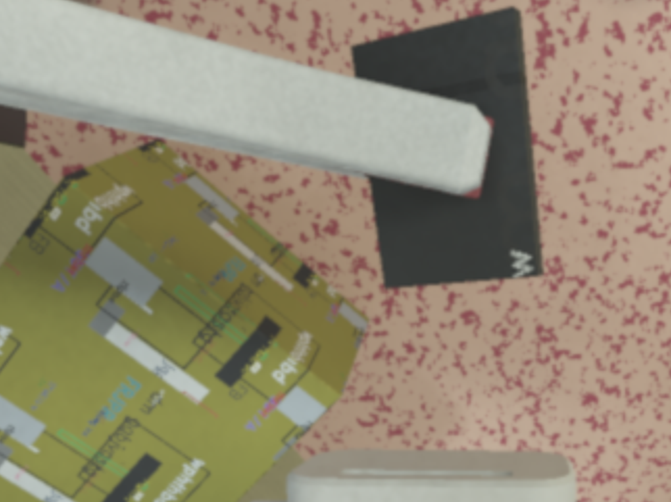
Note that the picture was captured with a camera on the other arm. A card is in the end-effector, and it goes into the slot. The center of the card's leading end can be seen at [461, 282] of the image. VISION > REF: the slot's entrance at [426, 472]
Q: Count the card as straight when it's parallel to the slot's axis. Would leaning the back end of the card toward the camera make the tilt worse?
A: Yes
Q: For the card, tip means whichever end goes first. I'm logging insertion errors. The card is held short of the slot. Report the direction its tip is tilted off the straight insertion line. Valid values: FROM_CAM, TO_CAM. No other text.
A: FROM_CAM
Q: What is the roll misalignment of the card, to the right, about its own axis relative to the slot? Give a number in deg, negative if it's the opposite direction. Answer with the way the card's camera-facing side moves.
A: -24
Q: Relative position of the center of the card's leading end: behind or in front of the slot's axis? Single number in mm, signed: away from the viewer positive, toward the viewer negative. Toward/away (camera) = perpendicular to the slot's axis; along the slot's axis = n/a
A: -0.7
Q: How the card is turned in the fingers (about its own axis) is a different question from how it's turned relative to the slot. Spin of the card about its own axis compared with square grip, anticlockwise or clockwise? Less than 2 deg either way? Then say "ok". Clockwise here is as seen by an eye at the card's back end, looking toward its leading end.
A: Clockwise
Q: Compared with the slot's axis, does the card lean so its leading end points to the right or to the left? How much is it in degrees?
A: 6 deg right
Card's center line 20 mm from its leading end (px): [443, 128]
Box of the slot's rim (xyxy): [338, 469, 512, 475]
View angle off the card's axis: 88 deg
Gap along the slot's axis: 27.0 mm
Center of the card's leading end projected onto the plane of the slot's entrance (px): [462, 473]
